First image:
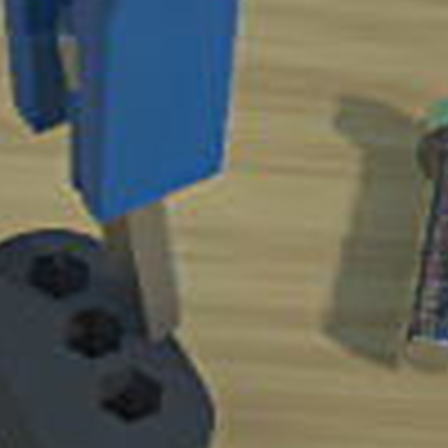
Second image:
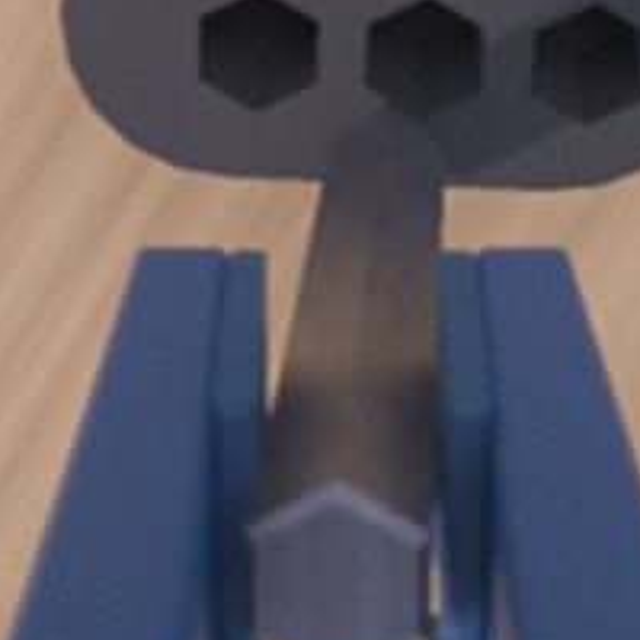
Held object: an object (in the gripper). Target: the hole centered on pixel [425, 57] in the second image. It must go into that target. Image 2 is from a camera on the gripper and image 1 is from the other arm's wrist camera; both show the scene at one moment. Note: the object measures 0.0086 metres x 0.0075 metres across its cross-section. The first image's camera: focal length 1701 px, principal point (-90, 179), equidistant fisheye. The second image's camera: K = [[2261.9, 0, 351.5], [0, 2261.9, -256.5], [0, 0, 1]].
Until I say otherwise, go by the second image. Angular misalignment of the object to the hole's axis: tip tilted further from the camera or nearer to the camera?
further
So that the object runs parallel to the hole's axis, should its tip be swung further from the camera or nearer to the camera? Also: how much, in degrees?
14 degrees nearer
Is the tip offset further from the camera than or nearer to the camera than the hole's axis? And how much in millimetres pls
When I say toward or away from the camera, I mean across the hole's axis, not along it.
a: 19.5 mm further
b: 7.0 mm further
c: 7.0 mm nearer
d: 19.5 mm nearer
b
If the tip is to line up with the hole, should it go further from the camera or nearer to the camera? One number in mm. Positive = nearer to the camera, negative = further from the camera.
+7.0
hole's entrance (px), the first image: (94, 333)
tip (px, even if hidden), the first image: (152, 316)
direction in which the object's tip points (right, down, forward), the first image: [0.21, 0.58, 0.79]
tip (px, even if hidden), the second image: (387, 172)
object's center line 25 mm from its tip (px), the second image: (371, 301)
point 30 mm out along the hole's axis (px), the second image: (440, 316)
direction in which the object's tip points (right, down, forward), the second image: [0.05, -0.09, 0.99]
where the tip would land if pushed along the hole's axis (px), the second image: (387, 153)
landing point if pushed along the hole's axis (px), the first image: (150, 328)
